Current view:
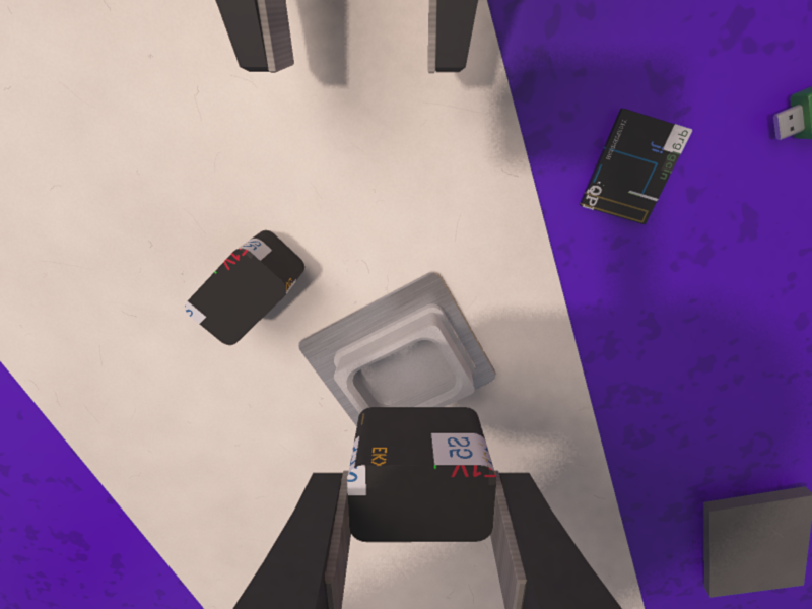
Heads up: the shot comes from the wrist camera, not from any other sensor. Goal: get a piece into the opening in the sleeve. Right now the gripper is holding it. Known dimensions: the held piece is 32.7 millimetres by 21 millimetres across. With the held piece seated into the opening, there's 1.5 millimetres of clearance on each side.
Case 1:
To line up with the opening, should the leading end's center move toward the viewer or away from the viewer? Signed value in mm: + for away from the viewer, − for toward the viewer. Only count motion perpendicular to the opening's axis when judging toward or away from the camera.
9.1
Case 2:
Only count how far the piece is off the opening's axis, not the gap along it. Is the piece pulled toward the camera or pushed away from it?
pulled
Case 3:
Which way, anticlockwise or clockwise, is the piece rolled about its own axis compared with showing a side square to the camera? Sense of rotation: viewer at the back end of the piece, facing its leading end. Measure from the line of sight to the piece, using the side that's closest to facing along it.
Clockwise
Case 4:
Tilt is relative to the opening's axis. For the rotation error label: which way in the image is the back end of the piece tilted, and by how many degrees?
Right, 2°
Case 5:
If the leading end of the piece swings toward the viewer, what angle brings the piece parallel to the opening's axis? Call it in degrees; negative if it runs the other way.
6
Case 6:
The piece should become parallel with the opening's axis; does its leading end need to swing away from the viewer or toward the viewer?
Toward
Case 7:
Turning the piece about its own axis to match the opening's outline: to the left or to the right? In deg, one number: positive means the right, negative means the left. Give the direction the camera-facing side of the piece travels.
-30
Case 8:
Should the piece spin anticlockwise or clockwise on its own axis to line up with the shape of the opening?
Anticlockwise
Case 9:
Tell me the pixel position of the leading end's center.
(418, 440)
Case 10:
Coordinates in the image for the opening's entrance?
(404, 383)
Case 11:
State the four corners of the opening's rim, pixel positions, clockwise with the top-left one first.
(346, 379), (431, 337), (461, 388), (379, 425)
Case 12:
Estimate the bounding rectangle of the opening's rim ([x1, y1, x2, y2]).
[346, 337, 461, 425]
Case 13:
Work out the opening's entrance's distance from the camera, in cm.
16.7 cm
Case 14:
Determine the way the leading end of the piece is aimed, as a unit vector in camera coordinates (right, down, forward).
[0.00, -0.30, 0.95]
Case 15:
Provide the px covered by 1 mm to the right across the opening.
2.7
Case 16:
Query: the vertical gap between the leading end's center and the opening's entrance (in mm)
42.1 mm
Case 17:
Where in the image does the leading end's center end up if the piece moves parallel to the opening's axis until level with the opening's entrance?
(418, 362)
